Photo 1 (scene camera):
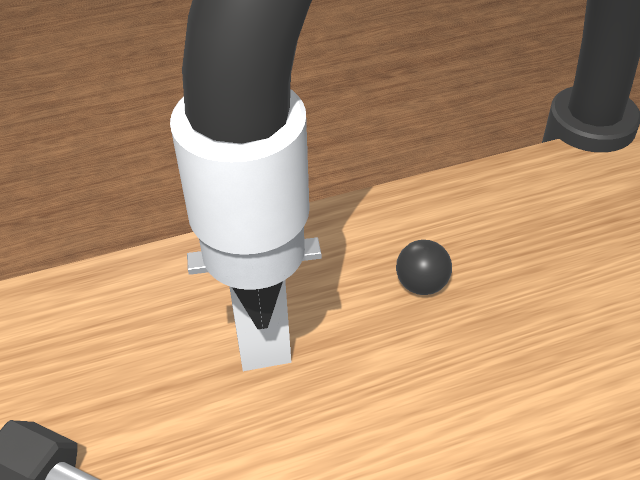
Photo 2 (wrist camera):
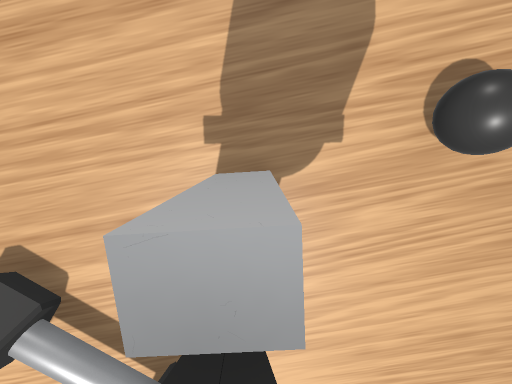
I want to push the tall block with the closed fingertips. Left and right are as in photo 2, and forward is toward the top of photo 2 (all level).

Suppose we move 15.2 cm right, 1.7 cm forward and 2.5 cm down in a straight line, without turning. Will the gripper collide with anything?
No
